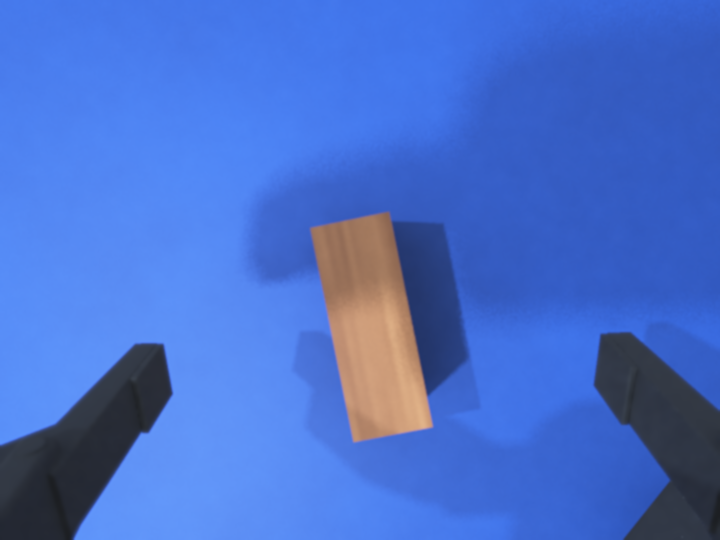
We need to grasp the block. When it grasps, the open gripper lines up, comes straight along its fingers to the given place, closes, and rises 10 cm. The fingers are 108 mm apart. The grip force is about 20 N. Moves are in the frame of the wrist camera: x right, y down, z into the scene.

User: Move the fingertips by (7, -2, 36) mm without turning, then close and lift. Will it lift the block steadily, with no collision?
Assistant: Yes.

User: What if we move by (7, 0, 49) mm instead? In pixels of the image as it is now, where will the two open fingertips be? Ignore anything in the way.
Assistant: (240, 342) and (553, 335)

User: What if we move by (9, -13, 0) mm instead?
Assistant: (202, 316) and (630, 306)
